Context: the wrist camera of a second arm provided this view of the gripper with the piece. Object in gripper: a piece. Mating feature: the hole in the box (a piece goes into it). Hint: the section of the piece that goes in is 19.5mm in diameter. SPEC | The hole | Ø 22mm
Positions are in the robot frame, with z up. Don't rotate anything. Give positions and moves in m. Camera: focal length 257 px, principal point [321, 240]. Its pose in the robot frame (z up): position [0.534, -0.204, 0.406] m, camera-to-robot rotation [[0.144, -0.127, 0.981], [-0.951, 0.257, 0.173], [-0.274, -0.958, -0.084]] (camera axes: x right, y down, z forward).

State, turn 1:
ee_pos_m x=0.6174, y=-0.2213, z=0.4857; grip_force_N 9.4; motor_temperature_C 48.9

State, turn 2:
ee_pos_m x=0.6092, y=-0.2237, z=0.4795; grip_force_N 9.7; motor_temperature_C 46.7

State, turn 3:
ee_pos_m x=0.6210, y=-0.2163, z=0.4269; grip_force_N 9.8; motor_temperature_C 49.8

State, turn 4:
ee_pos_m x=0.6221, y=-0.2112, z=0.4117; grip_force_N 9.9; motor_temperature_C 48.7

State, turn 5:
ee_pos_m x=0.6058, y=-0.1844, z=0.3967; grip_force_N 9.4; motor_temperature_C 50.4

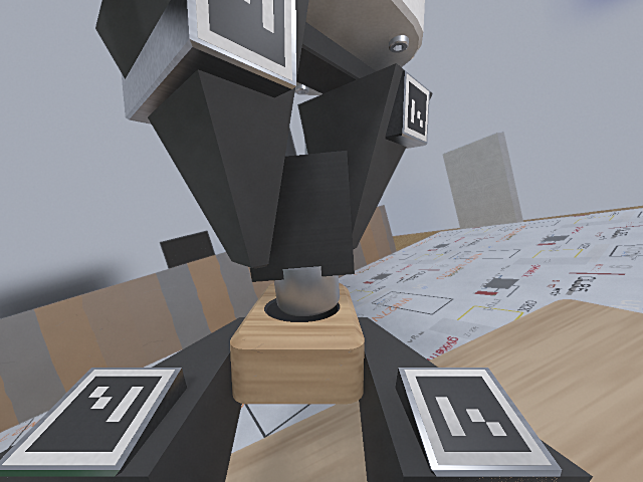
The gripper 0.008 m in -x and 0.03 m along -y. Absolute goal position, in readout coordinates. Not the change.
x=0.5978, y=-0.2144, z=0.3967
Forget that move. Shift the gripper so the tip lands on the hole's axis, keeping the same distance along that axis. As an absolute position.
x=0.6050, y=-0.1826, z=0.3972
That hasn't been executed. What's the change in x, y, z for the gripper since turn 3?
x=-0.0152, y=0.0319, z=-0.0302
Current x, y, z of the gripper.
x=0.6058, y=-0.1844, z=0.3967
